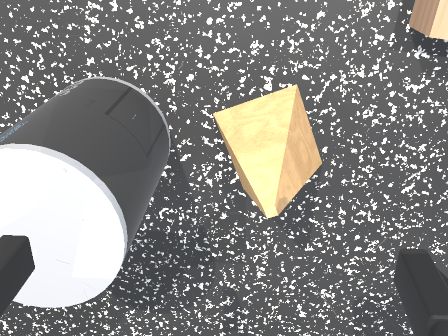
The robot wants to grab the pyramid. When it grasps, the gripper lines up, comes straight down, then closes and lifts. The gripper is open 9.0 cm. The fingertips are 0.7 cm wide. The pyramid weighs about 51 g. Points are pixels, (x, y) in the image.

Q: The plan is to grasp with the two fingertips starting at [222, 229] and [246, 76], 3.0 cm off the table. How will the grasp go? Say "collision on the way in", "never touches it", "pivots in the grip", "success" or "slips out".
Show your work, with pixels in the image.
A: Way in: clear.
The fingers overlap it by 2.3 cm from their tips.
They meet a corner or a slope.
That's too steep for friction to hold.
Answer: slips out
